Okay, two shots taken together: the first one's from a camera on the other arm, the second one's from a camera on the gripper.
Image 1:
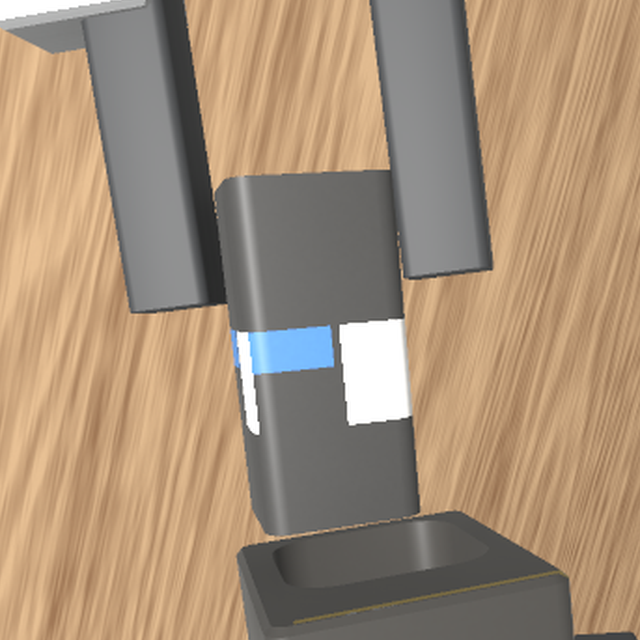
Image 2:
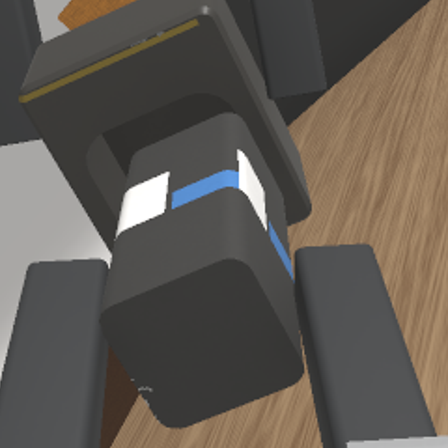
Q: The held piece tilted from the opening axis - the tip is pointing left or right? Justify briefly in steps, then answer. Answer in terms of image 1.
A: Tip at (333, 509)
30 mm back along its center line: (312, 306)
If it were straight, that would be at (307, 307)
The difference has a component of 5.6 px right
At about 7.0 px/mm, that's 5.6 / 7.0 = 0.8 mm
Its back end leans asin(0.8 / 30) = 2° that way, so its tip points left
Answer: left
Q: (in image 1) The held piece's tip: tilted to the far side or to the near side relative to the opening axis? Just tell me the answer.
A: far side
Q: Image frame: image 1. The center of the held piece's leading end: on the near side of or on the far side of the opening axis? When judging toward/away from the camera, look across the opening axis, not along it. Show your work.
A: Image 1: tip at (333, 509), opening at (375, 550)
Image 2: tip at (207, 182), opening at (181, 178)
Let g be the gap along the axis, d the offset away from image 1's camera, and s the offset to the right in image 1
s ≈ -5.6 mm
In image 1 it looks 6.9 mm out along the axis: 0.97 g + 0.25 d = 6.9
In image 2 it looks 0.7 mm out along the axis: 0.49 g + 0.84 d + 0.25 s = 0.7
Solving: g = 7.6 mm, d = -1.9 mm
Answer: near side
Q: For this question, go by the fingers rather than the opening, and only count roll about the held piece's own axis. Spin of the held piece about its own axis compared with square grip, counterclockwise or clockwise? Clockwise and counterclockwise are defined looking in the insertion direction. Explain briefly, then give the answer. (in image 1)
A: Across its tip, its midline runs from (257, 520) to (405, 498)
Square in the fingers, that would run from (260, 512) to (407, 505)
So it's rolled about 24° counterclockwise
Answer: counterclockwise
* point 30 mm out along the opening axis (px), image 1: (352, 355)
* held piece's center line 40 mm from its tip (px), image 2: (203, 314)
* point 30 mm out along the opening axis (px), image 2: (180, 269)
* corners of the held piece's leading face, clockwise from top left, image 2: (124, 156), (236, 106), (289, 207), (180, 253)
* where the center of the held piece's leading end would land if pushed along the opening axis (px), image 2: (206, 162)
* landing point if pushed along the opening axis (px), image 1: (339, 558)
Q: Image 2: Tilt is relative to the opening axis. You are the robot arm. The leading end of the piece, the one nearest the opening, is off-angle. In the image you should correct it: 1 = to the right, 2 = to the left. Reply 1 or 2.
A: 2
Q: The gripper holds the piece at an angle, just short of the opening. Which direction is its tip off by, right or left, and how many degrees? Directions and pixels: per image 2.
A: Right, 2 degrees
